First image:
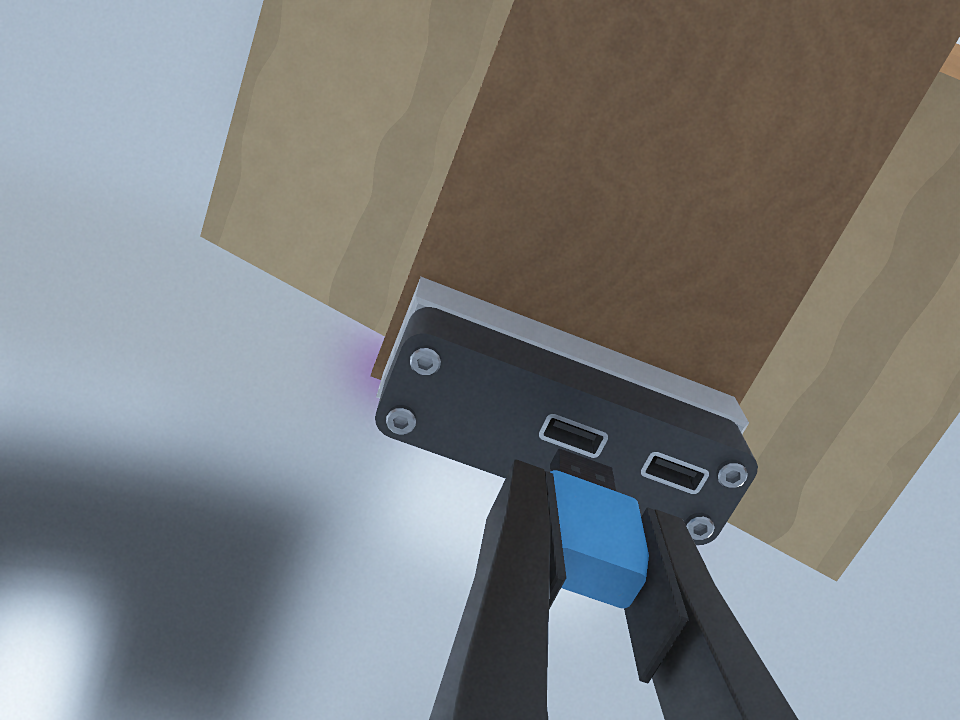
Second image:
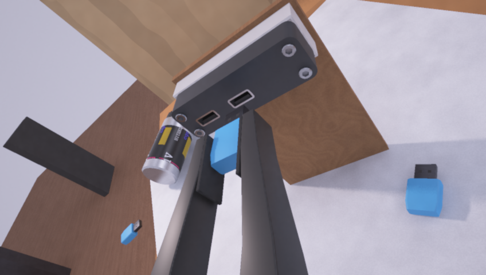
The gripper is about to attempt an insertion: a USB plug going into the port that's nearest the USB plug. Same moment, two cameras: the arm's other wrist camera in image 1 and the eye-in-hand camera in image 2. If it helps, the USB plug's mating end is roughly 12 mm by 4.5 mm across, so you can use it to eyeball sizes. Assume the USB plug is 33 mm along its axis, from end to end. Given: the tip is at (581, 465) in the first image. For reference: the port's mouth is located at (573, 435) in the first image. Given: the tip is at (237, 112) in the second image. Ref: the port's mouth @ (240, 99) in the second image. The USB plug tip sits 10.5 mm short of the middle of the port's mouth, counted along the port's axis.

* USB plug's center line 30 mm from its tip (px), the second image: (231, 157)
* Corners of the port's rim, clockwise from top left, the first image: (551, 417), (604, 436), (594, 454), (542, 435)
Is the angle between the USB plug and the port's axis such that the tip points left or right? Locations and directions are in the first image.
Right
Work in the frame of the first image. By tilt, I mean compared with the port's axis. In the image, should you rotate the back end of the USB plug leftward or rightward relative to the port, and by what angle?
Rightward, 2°
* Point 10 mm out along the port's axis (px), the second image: (239, 111)
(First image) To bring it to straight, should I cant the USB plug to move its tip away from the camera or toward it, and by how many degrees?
Tip away from the camera, 2°
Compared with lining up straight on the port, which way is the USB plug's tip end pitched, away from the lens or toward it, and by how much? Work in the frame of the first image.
Toward the lens, 2°
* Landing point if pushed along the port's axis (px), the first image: (576, 439)
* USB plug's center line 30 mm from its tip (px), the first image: (592, 565)
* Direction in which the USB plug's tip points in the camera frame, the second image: [0.08, -0.71, 0.70]
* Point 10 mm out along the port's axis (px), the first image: (577, 460)
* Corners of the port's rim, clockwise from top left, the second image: (229, 101), (247, 90), (252, 96), (234, 106)
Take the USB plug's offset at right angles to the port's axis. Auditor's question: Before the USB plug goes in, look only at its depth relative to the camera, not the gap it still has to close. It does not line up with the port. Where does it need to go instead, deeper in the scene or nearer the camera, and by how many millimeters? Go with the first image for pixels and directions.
Nearer the camera, 1 mm
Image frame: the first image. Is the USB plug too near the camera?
No
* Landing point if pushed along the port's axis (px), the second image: (238, 99)
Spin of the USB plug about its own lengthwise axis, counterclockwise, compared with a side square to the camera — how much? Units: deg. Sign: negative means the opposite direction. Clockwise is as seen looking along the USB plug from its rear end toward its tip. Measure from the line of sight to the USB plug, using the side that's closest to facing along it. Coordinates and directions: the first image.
-30
